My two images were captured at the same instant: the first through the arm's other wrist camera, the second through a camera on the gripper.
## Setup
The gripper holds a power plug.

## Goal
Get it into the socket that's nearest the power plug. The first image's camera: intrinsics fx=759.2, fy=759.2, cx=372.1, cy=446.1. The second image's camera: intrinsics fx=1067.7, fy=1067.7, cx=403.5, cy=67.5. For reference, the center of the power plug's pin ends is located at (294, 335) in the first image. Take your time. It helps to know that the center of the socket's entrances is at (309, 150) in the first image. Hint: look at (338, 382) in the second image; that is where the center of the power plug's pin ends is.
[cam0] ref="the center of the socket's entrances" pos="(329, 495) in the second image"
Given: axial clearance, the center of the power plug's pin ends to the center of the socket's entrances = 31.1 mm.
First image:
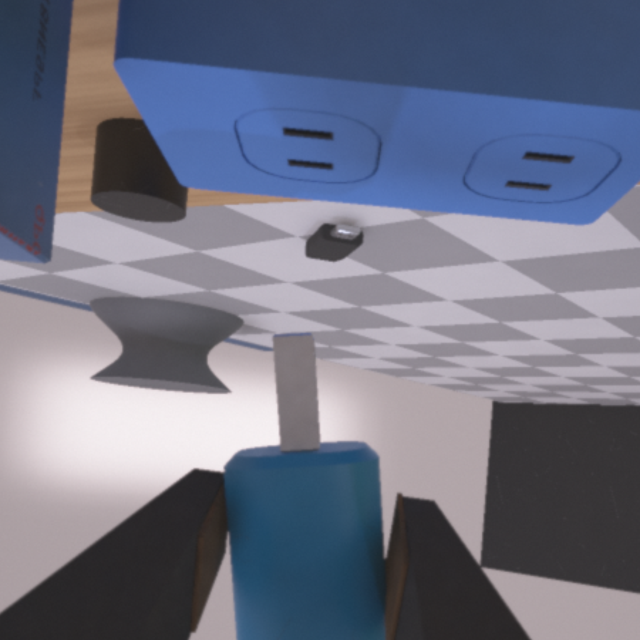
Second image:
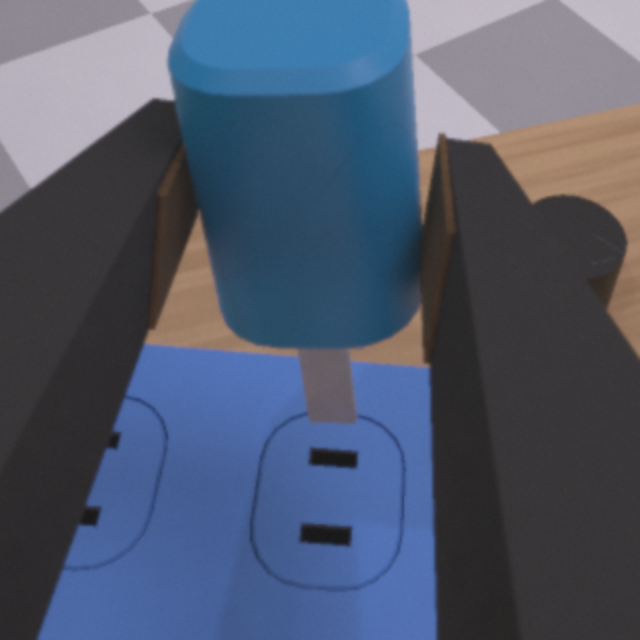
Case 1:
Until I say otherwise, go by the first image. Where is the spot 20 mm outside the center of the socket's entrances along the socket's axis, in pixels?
(299, 269)
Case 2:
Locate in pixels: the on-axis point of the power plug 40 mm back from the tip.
(309, 571)
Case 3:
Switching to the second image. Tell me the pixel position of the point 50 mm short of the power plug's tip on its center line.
(298, 89)
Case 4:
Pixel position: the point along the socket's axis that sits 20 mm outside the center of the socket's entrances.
(334, 426)
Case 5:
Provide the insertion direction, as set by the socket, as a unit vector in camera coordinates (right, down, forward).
[-0.08, 0.76, 0.65]
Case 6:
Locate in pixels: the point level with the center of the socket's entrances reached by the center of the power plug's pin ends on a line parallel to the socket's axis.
(329, 494)
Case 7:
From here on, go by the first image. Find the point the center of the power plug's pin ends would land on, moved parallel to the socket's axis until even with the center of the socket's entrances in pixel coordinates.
(309, 150)
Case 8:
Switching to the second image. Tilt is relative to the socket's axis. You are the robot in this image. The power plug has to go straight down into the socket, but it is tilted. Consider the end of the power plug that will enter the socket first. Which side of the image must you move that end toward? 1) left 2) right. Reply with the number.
1
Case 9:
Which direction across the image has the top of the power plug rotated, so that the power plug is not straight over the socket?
Left
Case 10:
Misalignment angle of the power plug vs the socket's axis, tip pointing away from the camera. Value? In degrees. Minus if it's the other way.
-6
